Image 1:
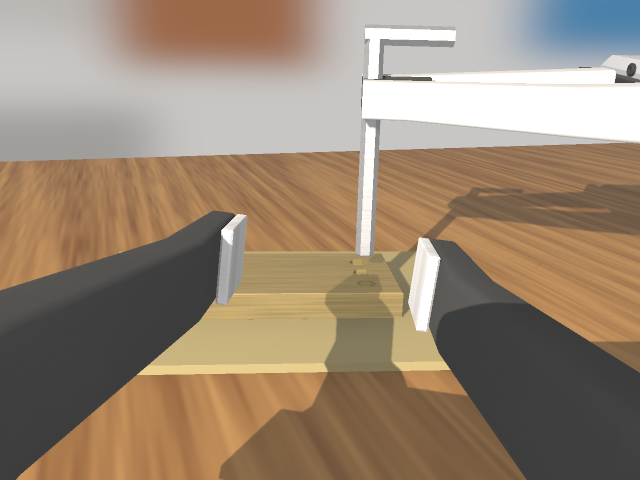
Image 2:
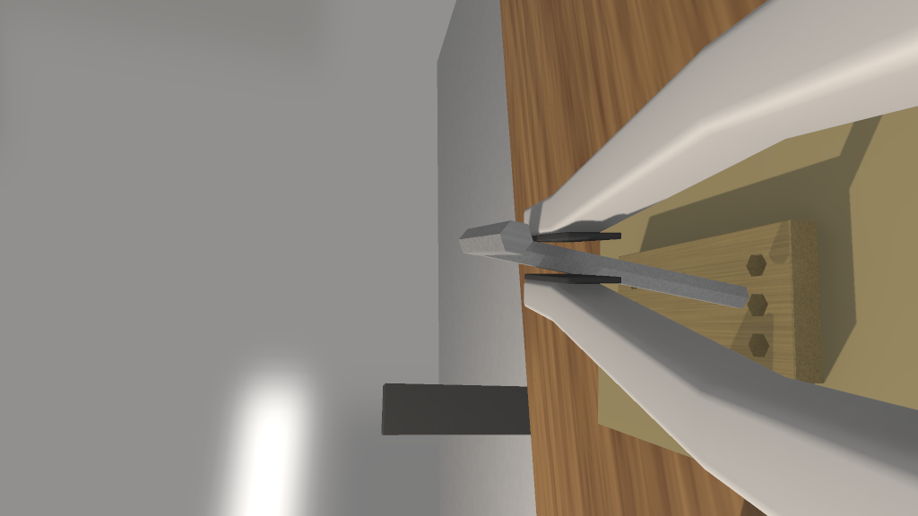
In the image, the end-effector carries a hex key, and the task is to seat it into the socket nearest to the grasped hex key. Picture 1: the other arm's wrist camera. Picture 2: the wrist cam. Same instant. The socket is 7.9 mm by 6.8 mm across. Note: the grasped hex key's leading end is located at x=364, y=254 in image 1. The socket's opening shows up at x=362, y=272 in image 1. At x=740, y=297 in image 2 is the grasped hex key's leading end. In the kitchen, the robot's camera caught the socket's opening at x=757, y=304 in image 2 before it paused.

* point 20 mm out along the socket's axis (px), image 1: x=364, y=224
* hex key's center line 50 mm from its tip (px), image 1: x=370, y=126
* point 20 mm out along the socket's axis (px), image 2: x=700, y=300
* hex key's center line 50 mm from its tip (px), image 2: x=591, y=266
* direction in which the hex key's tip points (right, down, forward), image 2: [0.95, 0.19, 0.25]
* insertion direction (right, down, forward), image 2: [0.96, 0.08, 0.25]
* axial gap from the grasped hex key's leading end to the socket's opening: 7 mm
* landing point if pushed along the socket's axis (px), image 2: x=759, y=299
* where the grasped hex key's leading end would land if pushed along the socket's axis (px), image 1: x=363, y=270
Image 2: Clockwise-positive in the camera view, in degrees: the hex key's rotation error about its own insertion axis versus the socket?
7°
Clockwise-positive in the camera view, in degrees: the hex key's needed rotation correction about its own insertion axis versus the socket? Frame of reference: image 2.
-7°
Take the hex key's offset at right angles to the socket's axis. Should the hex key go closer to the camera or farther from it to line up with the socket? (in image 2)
Farther
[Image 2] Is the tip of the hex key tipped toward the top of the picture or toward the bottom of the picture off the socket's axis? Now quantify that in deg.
down, 6°
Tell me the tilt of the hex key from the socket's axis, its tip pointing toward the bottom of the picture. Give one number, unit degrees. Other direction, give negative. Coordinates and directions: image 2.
6
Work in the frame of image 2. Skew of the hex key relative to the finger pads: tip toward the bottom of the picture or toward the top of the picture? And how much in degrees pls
down, 11°
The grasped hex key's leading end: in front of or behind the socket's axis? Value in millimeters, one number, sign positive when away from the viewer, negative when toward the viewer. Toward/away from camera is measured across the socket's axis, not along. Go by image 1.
2
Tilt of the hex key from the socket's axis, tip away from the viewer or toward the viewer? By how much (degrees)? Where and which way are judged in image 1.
toward, 6°
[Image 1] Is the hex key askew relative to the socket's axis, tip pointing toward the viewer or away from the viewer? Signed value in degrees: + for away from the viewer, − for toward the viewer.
-6
